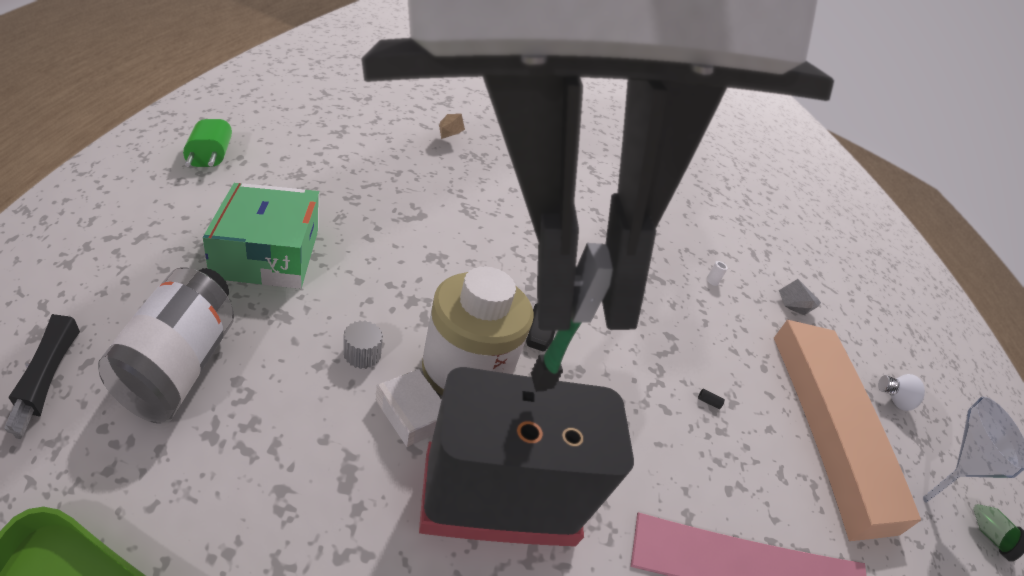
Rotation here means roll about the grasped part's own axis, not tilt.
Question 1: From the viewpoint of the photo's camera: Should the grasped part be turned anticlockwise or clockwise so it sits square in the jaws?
clockwise
